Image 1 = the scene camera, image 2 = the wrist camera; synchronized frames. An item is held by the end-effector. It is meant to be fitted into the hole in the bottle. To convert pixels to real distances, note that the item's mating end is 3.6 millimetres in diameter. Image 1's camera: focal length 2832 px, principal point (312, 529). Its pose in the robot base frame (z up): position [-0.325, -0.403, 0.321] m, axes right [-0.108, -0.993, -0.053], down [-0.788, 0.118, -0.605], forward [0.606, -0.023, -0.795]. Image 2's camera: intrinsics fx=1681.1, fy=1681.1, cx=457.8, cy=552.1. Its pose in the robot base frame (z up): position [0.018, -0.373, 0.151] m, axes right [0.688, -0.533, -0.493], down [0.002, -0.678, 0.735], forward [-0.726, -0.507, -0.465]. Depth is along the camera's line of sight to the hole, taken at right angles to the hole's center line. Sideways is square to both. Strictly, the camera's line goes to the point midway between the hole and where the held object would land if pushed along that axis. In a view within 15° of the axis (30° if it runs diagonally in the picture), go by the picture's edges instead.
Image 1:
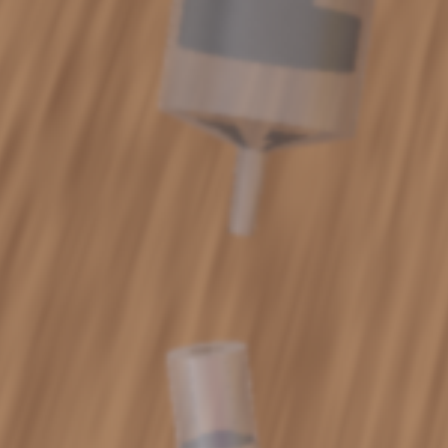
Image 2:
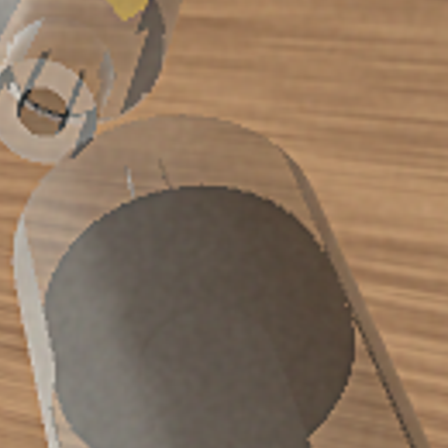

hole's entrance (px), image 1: (206, 350)
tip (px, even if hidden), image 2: (144, 168)
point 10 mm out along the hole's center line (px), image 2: (22, 157)
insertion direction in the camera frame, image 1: [0.11, 0.96, 0.24]
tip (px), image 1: (240, 234)
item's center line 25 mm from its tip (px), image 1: (271, 20)
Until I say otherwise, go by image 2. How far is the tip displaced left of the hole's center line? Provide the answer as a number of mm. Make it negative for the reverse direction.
-9
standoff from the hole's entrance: 12 mm
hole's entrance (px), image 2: (42, 112)
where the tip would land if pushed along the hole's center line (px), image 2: (158, 114)
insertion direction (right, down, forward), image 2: [-0.04, -0.58, 0.82]
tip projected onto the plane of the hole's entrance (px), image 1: (252, 332)
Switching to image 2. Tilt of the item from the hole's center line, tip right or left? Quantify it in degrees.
left, 16.9 degrees
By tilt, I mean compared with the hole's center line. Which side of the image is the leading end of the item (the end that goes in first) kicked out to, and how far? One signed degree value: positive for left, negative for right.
16.9°
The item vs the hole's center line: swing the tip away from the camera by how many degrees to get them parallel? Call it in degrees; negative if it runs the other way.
1.5
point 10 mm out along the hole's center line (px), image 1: (195, 264)
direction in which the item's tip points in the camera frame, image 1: [-0.14, 0.99, 0.09]
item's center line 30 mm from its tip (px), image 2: (218, 394)
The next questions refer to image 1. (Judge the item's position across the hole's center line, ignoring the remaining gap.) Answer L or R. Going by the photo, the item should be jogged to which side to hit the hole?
L
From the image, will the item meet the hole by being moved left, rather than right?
Yes
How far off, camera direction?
8 mm too far from the camera.
